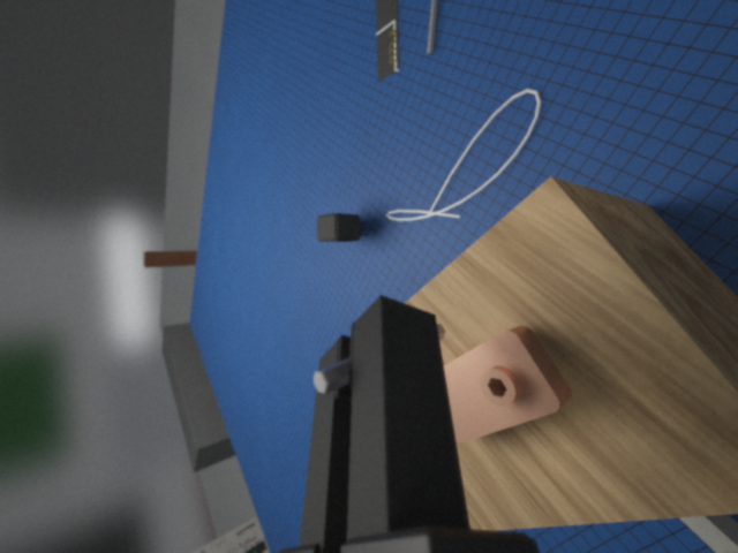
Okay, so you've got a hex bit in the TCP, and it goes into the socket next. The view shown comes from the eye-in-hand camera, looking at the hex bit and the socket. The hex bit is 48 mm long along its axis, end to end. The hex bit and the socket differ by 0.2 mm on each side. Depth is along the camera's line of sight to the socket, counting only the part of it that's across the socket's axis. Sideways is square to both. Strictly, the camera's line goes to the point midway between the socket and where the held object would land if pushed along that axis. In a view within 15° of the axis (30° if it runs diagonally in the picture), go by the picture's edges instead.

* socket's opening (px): (496, 387)
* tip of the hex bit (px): (438, 330)
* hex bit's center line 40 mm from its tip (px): (345, 371)
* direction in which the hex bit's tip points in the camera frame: [0.71, -0.14, 0.69]
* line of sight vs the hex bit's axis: 38°
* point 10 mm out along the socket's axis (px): (478, 397)
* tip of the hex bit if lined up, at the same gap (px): (485, 394)
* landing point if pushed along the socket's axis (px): (451, 327)
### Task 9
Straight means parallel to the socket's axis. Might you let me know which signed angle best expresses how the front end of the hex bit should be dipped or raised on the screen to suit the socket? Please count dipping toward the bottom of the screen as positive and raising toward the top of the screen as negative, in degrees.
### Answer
+5°
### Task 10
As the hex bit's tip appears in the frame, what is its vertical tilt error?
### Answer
Tip tilted up
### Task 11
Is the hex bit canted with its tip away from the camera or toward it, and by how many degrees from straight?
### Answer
Tip away from the camera, 2°
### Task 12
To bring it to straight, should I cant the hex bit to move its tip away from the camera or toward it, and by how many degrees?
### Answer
Tip toward the camera, 2°
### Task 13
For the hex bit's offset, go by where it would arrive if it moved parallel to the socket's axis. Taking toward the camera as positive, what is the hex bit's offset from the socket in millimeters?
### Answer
-5.8 mm
